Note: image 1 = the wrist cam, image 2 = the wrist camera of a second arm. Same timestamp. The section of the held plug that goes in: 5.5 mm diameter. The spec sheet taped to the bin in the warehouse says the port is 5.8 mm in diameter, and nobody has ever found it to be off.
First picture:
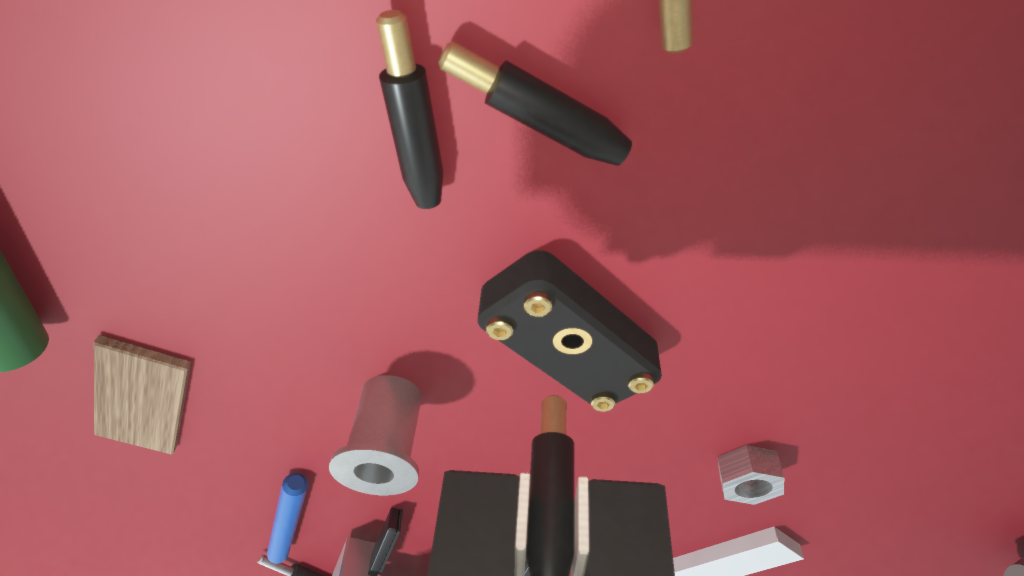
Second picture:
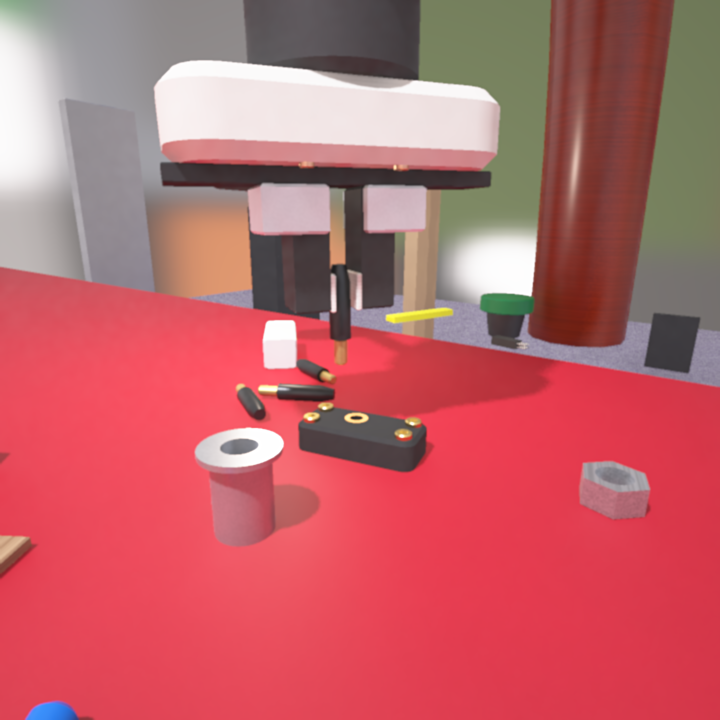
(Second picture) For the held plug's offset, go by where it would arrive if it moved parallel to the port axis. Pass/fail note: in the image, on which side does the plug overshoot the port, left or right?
Left
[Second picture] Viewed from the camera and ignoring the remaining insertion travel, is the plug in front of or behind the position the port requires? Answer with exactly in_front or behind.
behind
